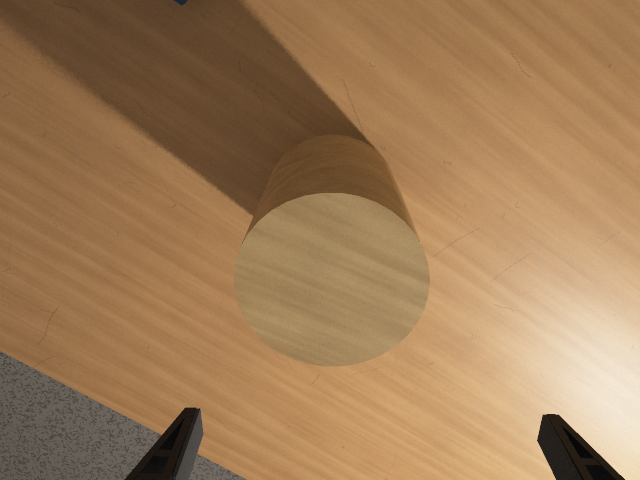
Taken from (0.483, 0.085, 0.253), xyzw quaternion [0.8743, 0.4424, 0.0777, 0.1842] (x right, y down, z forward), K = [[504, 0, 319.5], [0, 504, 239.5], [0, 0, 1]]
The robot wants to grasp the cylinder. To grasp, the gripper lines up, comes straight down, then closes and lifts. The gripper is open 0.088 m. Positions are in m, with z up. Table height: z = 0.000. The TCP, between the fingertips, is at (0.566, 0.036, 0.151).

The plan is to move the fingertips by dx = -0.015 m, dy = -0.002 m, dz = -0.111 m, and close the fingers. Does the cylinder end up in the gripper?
Yes
